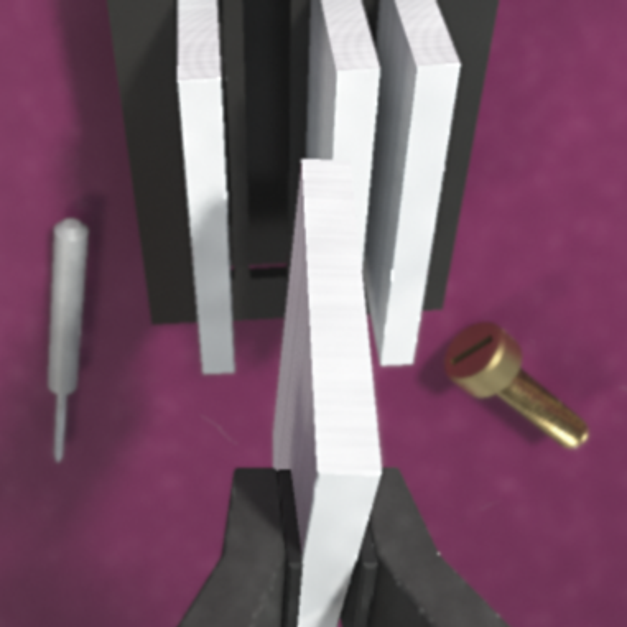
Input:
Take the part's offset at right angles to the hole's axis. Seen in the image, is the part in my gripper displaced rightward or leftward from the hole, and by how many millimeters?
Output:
Rightward, 3.0 mm
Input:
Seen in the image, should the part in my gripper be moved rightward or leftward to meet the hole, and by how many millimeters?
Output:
Leftward, 3.0 mm
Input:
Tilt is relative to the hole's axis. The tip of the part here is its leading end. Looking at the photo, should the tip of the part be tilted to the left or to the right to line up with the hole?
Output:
To the left.
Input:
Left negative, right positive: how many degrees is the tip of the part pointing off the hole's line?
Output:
3°
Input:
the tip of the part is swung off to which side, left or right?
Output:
right
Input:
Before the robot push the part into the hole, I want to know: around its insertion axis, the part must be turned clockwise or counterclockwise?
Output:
Counterclockwise
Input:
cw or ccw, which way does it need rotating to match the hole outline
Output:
ccw
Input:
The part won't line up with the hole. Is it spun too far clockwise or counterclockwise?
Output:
It's spun 3° too far clockwise.
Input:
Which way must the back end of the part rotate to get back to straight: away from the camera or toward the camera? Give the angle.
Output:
Toward the camera, 4°
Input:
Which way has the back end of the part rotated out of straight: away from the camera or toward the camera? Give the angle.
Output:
Away from the camera, 4°
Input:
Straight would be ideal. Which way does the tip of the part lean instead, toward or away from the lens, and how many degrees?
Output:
Toward the lens, 4°
